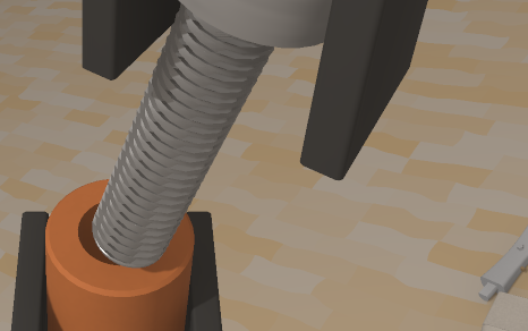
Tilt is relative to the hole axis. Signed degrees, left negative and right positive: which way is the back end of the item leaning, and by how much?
+13°
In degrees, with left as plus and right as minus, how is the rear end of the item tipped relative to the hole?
-13°
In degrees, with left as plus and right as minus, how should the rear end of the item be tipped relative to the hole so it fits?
+13°
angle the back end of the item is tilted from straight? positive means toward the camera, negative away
+8°
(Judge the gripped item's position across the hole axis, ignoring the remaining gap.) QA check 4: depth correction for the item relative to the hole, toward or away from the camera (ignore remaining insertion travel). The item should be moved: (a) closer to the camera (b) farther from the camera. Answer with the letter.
b
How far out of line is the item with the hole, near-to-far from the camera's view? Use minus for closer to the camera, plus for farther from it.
-2 mm
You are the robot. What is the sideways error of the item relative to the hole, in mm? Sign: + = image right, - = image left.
+1 mm
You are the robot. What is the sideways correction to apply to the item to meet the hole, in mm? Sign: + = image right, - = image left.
-1 mm
